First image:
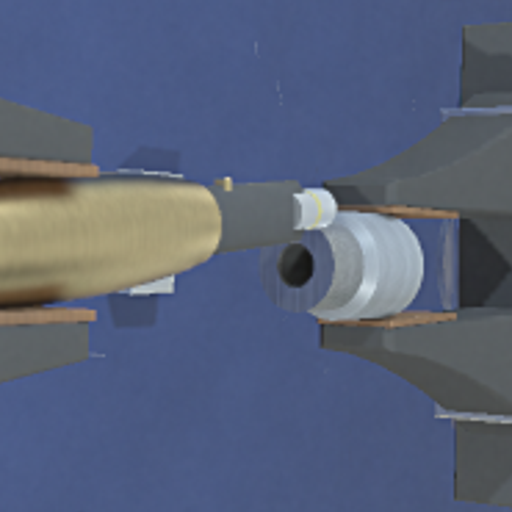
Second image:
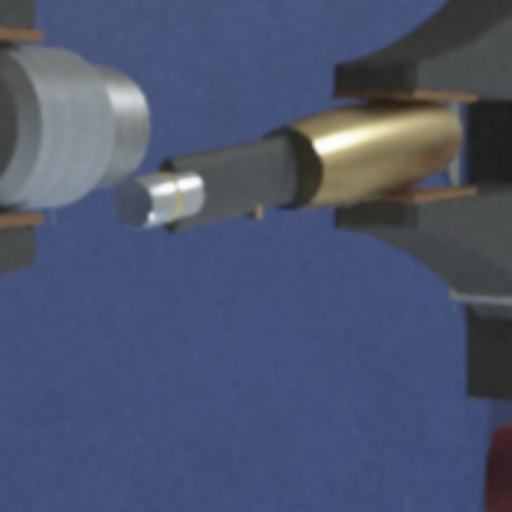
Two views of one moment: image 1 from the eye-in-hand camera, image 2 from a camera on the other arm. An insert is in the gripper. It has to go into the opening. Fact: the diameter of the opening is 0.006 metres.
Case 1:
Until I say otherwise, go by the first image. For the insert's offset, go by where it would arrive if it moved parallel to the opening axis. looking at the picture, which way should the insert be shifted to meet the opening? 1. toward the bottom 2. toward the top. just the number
1

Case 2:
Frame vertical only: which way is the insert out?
Toward the top

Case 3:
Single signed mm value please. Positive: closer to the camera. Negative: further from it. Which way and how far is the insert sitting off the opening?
4.3

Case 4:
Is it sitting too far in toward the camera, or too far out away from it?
Too far in toward the camera

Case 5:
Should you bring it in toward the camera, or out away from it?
Out away from it

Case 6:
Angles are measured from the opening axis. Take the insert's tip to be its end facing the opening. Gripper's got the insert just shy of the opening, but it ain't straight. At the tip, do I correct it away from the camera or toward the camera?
Toward

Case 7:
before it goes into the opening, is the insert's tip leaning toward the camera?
no

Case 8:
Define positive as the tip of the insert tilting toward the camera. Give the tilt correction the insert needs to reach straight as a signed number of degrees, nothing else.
5

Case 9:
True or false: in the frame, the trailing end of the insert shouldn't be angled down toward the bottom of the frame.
True

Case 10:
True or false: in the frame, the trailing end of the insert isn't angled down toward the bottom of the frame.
False

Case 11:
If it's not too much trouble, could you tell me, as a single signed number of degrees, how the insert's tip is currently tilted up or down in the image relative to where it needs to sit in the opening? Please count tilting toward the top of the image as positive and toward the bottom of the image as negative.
+5°
